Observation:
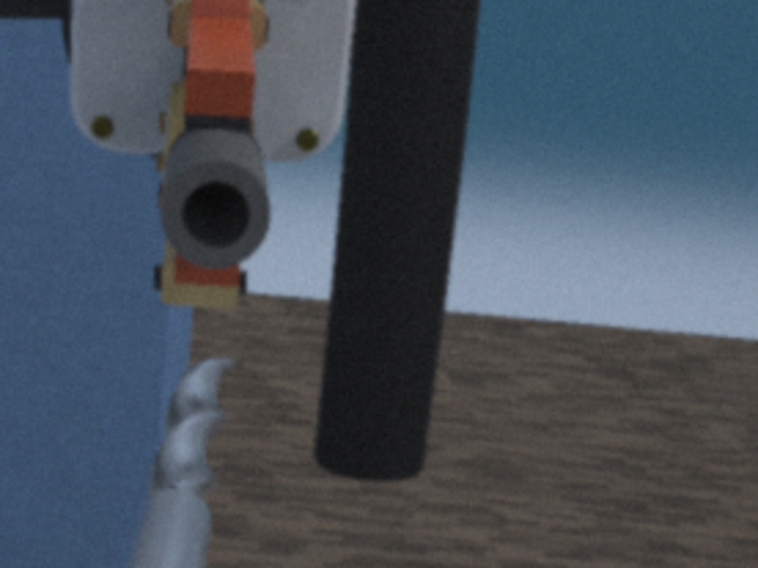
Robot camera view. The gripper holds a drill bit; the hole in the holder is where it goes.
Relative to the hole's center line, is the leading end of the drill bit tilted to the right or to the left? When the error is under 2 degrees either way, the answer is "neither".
right

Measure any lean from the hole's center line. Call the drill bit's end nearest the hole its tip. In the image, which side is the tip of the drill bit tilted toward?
Right

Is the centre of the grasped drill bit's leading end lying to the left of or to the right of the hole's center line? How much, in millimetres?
1.5 mm left

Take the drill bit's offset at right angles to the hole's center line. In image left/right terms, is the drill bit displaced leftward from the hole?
Yes

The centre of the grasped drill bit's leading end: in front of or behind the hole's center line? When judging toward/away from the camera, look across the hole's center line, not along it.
behind

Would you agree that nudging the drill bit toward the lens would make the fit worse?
No

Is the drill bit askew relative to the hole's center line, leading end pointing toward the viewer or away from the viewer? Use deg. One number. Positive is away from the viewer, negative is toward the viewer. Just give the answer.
+1

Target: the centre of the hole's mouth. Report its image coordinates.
x=215, y=215

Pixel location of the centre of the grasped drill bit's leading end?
x=207, y=372

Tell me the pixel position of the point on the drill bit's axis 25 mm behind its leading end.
x=192, y=442

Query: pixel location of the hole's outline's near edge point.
x=215, y=181

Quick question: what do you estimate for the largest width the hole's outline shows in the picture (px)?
69

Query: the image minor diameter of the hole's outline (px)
67

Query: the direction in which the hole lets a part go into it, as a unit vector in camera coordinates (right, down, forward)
[0.03, -0.45, 0.89]

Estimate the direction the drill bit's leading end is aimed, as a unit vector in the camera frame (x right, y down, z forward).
[0.10, -0.44, 0.89]

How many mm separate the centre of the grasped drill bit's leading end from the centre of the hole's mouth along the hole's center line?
Unclear from nearly end-on: about 7 to 30 mm. A side view would settle it.

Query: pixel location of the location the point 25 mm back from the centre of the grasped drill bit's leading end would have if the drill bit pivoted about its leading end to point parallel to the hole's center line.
x=207, y=444

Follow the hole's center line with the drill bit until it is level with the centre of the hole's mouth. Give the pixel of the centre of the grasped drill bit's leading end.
x=207, y=345
